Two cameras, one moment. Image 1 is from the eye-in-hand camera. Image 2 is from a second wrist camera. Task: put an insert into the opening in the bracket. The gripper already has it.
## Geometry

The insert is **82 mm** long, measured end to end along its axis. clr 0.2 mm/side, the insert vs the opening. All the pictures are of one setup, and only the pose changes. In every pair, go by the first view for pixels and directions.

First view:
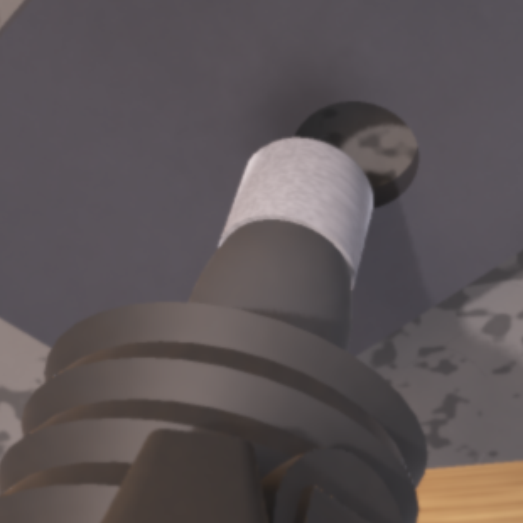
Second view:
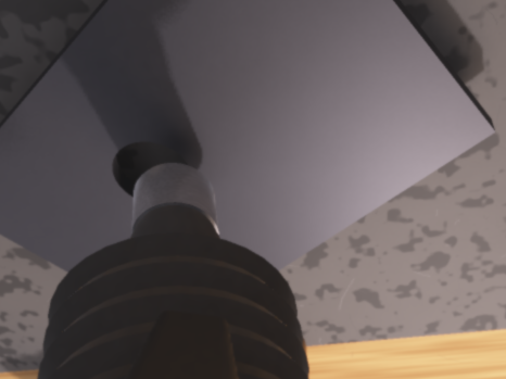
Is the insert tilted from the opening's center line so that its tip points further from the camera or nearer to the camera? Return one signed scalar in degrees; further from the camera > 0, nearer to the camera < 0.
-6
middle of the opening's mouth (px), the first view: [355, 158]
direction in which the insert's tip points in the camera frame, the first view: [0.15, -0.82, 0.55]

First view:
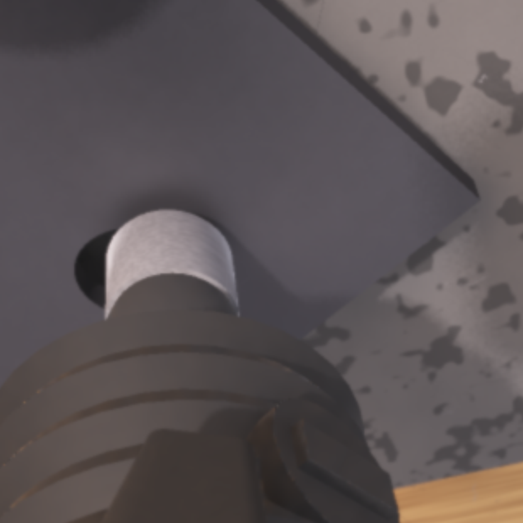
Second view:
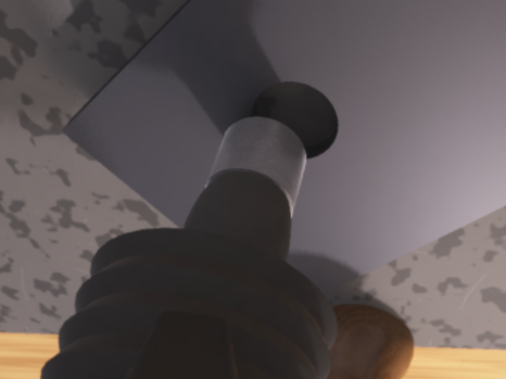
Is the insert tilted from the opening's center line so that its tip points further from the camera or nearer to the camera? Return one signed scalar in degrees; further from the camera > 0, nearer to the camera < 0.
8
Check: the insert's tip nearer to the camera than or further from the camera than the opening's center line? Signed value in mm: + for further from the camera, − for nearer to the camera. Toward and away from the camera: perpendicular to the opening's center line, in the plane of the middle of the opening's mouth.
-6.7
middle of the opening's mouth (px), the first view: [137, 274]
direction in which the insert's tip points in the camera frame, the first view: [-0.19, -0.70, 0.69]

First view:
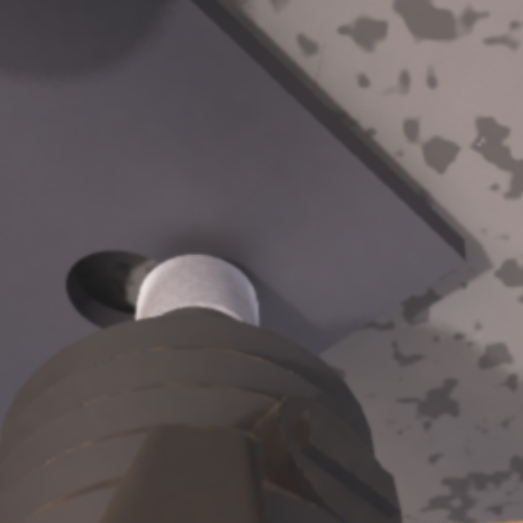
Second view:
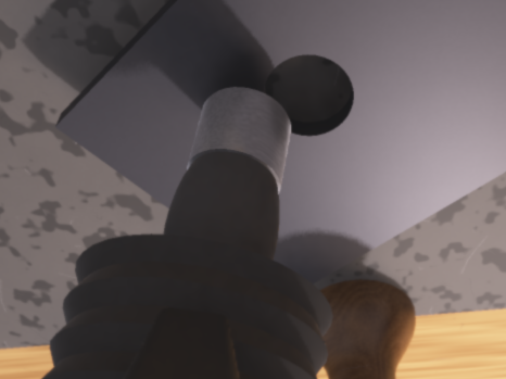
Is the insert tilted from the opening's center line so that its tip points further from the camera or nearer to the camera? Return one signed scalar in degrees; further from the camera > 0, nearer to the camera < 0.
16
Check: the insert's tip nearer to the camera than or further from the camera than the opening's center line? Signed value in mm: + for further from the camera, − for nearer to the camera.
-6.5
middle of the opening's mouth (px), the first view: [125, 295]
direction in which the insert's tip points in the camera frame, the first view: [-0.15, -0.60, 0.78]

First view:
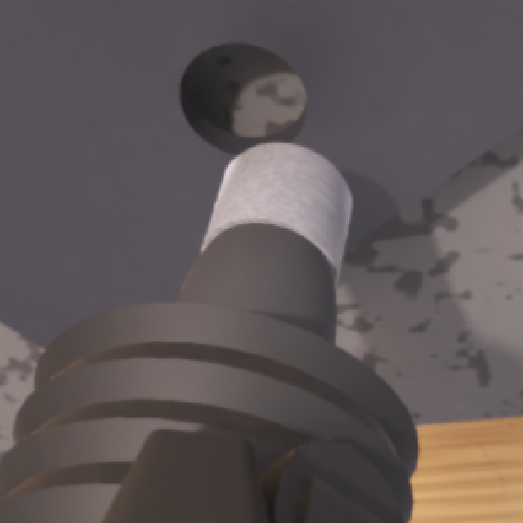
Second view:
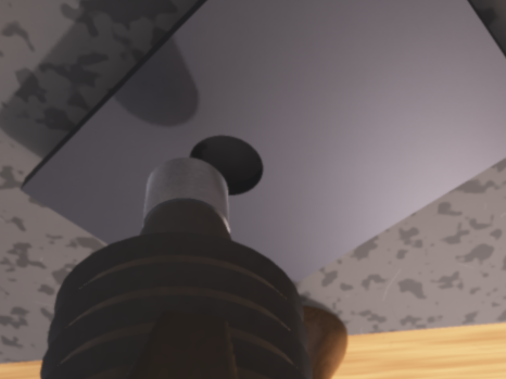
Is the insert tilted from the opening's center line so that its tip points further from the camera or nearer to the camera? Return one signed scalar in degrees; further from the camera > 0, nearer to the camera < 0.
-5
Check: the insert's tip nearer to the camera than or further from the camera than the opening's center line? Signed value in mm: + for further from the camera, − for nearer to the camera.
3.8
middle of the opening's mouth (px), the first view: [243, 102]
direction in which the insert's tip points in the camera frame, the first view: [0.10, -0.82, 0.57]
